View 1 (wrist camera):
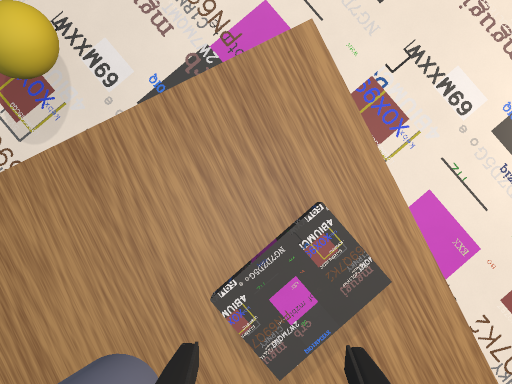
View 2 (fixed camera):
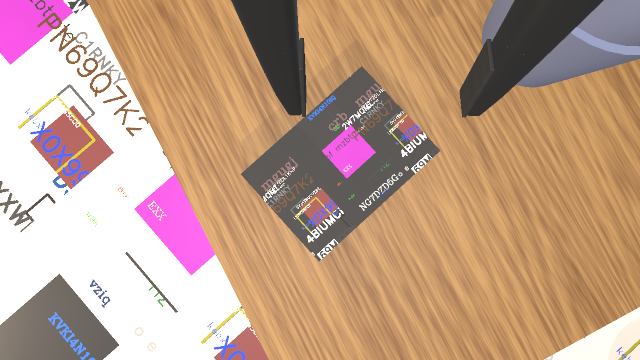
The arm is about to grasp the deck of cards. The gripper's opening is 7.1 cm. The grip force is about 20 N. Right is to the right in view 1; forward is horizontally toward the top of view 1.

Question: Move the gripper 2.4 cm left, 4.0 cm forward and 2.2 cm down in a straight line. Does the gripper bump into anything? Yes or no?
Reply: No
